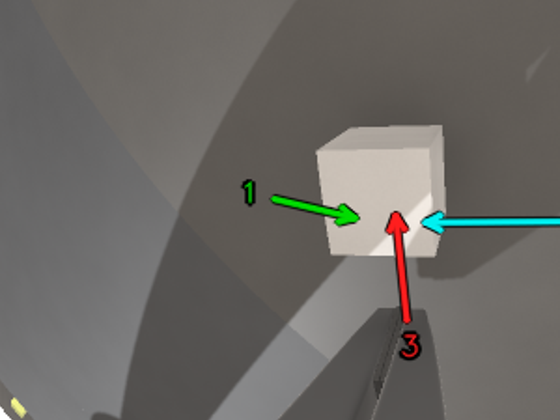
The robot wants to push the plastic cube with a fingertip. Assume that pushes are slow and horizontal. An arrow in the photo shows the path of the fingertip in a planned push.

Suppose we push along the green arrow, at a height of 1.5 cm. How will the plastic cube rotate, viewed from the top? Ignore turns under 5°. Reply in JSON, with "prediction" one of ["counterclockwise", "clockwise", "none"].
{"prediction": "counterclockwise"}
